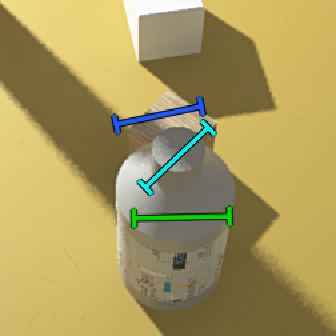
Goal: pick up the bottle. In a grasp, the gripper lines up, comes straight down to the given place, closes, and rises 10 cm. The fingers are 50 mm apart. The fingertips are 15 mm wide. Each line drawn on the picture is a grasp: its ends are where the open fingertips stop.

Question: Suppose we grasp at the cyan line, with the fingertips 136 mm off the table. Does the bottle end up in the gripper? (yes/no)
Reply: yes
